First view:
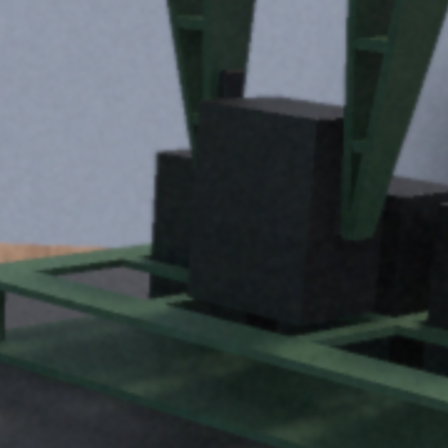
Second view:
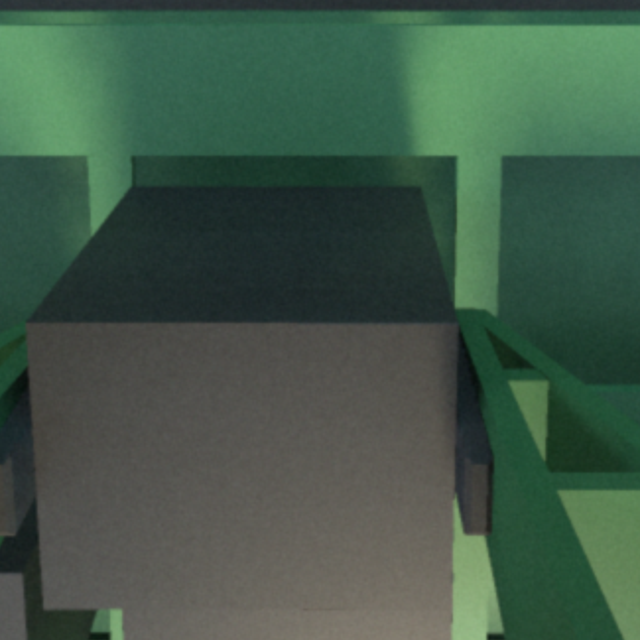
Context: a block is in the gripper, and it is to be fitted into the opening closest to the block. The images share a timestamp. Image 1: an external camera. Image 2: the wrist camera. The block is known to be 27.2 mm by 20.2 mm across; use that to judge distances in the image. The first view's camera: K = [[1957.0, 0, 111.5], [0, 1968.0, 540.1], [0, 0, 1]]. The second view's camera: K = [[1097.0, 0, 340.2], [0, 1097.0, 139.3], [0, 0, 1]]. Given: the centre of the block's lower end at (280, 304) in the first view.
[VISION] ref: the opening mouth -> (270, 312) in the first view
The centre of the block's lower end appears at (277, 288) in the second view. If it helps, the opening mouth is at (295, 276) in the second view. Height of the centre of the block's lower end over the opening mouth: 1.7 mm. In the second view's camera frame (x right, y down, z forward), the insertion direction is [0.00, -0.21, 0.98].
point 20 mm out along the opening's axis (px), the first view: (278, 200)
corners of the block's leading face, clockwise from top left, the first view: (186, 296), (261, 285), (374, 312), (300, 325)
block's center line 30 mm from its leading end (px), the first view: (293, 135)
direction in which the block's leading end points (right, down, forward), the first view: [-0.05, 0.94, 0.32]
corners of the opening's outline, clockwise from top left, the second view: (131, 155), (458, 155), (452, 392), (140, 391)
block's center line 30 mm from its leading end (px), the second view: (251, 435)
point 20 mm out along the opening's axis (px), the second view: (285, 359)
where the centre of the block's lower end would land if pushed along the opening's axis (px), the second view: (278, 282)
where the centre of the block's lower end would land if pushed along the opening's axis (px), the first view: (279, 313)
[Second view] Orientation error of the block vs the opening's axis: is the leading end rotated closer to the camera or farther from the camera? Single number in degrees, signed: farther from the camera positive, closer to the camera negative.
0
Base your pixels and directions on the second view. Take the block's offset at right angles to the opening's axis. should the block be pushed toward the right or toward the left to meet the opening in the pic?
toward the right
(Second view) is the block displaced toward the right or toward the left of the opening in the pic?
toward the left
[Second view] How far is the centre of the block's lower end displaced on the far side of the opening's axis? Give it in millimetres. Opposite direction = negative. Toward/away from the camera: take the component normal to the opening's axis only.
0.9
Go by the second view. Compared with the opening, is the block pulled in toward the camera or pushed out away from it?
Pushed out
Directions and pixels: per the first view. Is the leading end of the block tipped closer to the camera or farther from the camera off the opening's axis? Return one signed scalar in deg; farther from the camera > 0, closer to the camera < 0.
0
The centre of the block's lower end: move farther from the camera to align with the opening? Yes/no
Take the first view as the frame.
yes
